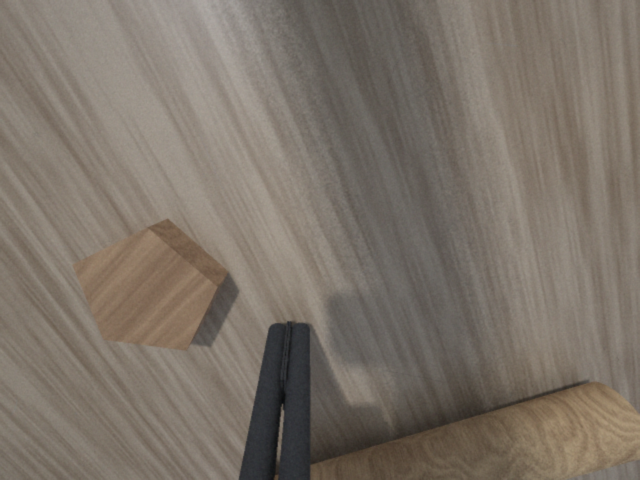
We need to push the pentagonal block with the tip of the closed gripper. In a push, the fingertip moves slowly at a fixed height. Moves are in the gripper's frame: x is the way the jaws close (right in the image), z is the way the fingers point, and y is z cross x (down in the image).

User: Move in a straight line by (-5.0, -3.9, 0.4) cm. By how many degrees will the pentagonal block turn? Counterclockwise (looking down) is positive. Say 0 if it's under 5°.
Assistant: 47

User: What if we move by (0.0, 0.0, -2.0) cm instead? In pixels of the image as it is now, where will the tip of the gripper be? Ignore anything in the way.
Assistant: (285, 372)
